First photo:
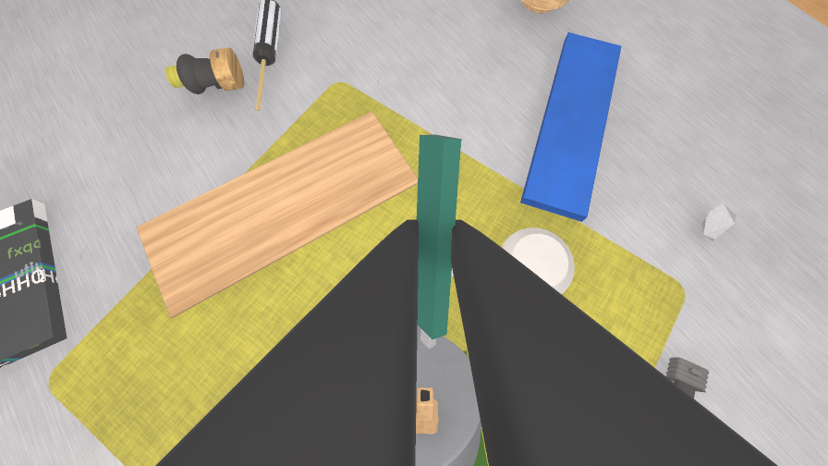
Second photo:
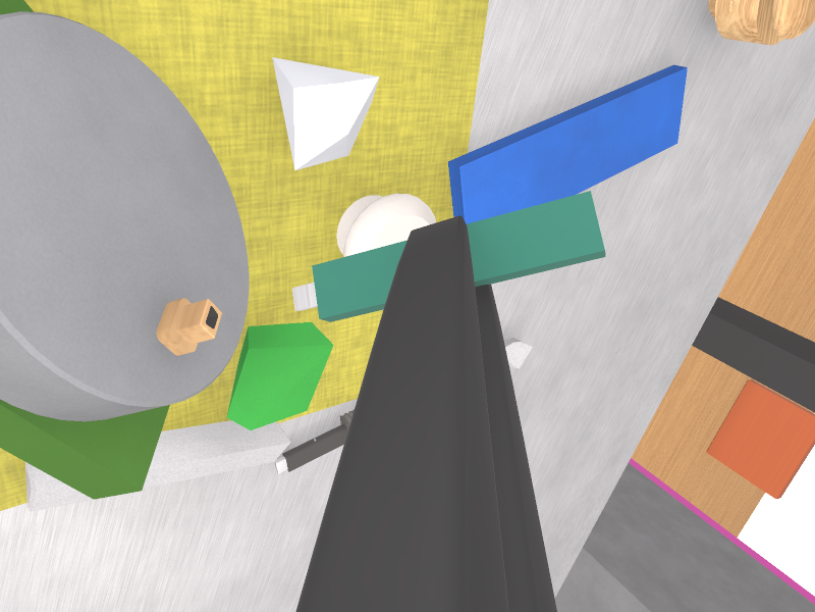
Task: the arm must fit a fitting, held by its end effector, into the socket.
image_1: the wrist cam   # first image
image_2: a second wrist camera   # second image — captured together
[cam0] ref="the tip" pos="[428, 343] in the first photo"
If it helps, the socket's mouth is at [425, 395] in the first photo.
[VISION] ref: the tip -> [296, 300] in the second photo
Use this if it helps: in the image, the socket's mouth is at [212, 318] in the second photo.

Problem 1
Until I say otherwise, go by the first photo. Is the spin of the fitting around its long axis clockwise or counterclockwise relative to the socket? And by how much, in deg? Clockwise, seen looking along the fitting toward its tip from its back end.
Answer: Counterclockwise, 31°
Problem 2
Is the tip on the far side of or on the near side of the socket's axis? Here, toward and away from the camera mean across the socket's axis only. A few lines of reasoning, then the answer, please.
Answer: The first photo: tip at [428, 343], socket at [425, 395]
The second photo: tip at [296, 300], socket at [212, 318]
Let g be the gap along the axis, d the offset away from the first photo's camera, and s the offset to the right in the first photo
s ≈ 0.6 mm
In the first photo it looks 17.5 mm out along the axis: 0.72 g + 0.69 d = 17.5
In the second photo it looks 1.3 mm across the axis (down is positive): -0.65 d + 0.76 s = 1.3
Solving: g = 25.5 mm, d = -1.3 mm
Answer: Near side
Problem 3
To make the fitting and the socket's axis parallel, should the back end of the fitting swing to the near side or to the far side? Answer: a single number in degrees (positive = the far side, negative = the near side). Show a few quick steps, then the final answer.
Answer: Tip at [428, 343]
50 mm back along its center line: [435, 212]
If it were straight, that would be at [431, 212]
The difference has a component of 0.1 px to the far side
At about 0.88 px/mm, that's 0.1 / 0.88 = 0.1 mm
Its back end leans asin(0.1 / 50) = 0° that way
Answer: 0
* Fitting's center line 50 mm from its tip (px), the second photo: [491, 251]
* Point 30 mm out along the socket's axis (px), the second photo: [312, 290]
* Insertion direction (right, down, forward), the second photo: [-0.92, 0.23, 0.31]
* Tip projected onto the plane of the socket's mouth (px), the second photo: [212, 323]
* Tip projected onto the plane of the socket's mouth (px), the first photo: [426, 398]
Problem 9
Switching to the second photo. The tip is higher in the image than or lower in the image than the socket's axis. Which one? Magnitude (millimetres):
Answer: Lower, 1.3 mm
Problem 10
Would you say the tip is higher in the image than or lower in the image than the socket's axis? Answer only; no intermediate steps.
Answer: Lower
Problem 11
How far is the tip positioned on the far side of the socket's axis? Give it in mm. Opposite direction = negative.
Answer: -0.6
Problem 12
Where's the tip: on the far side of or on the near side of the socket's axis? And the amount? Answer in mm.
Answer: Near side, 0.6 mm
